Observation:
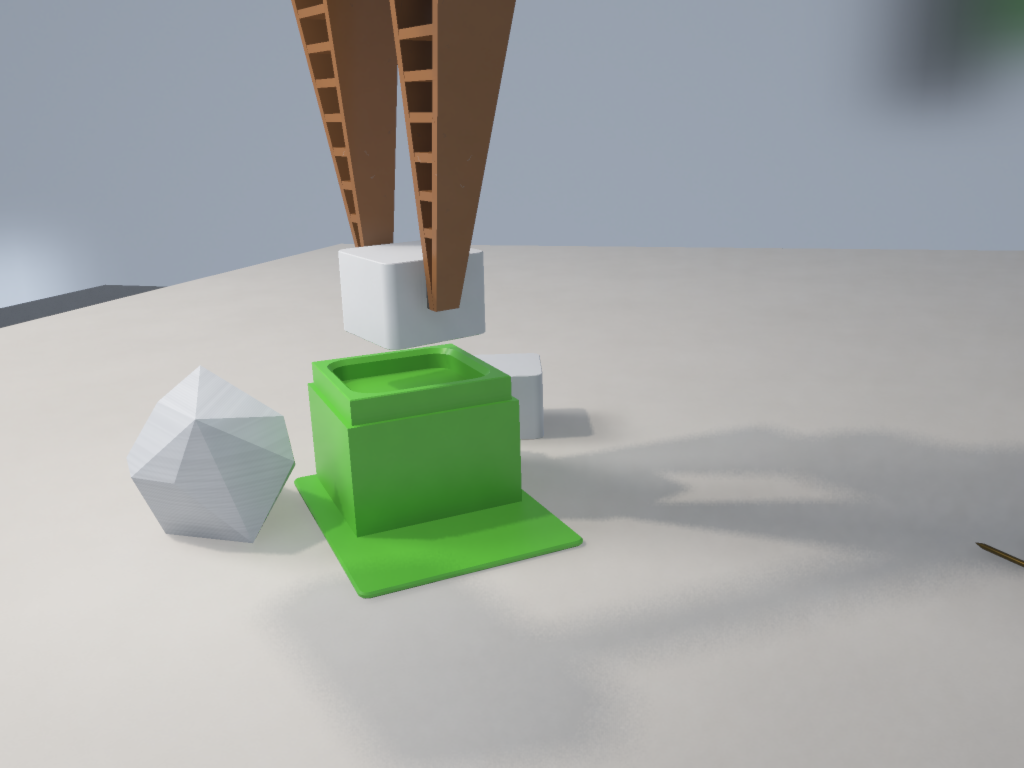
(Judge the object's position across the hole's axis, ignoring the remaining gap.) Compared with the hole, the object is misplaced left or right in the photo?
Right

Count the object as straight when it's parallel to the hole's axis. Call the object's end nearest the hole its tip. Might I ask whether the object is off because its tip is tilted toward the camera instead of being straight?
No

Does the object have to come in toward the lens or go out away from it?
in

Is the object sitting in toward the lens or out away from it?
out
